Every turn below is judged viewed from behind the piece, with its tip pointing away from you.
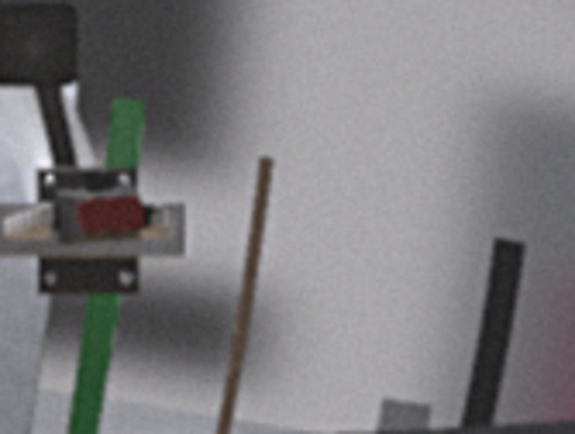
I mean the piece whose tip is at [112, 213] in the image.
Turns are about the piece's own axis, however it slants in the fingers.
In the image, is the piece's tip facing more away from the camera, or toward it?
Toward
